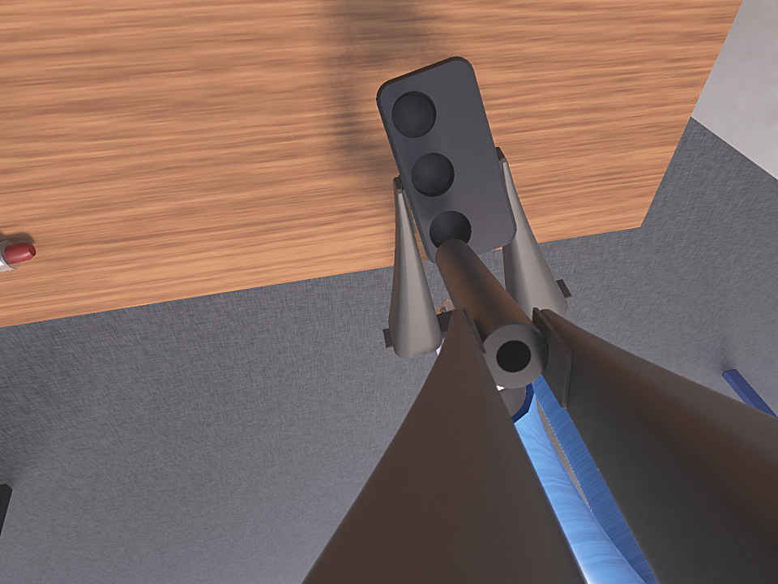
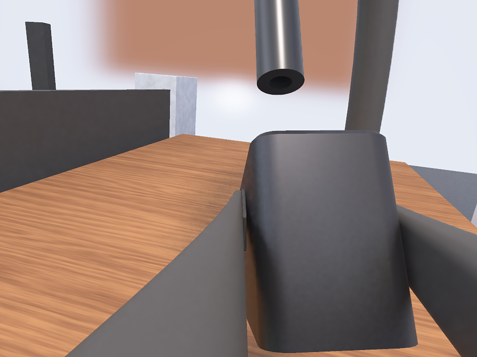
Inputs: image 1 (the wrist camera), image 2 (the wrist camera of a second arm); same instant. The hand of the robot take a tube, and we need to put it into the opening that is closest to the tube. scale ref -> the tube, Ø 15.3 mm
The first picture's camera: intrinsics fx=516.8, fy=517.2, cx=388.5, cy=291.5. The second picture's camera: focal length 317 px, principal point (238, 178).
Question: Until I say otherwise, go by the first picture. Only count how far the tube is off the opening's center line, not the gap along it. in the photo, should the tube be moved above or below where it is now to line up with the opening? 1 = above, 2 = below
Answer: 1

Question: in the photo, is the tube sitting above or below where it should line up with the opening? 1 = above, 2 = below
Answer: 2

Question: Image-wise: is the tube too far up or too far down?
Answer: Too far down
